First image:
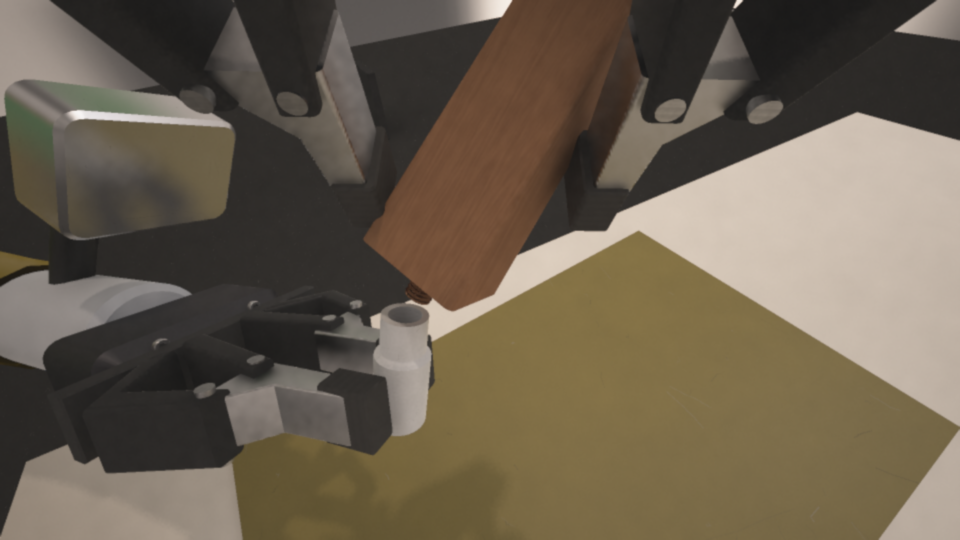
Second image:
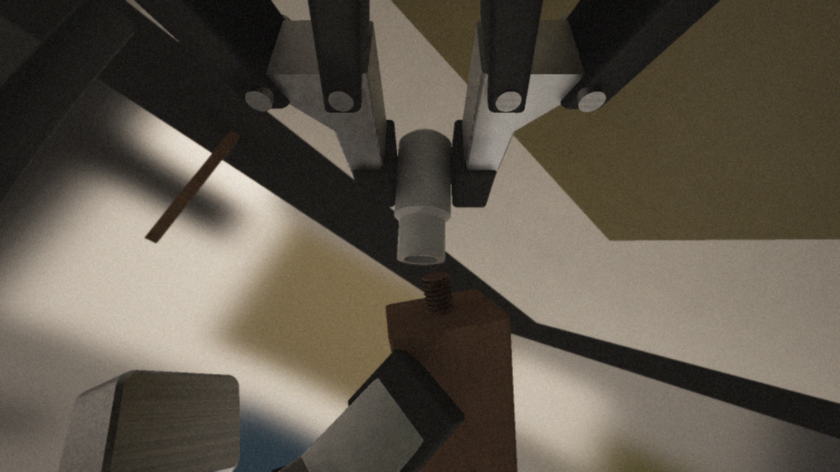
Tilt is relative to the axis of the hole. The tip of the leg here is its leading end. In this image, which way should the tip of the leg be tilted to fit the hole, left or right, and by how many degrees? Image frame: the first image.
Right, 24 degrees
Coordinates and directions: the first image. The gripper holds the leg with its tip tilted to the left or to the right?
The tip is tilted to the left.
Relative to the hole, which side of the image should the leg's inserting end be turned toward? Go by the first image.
Right
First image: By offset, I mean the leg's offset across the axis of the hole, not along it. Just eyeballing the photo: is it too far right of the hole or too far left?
It's too far right.
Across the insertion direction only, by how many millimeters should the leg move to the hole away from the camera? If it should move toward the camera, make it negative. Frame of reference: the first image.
-3 mm
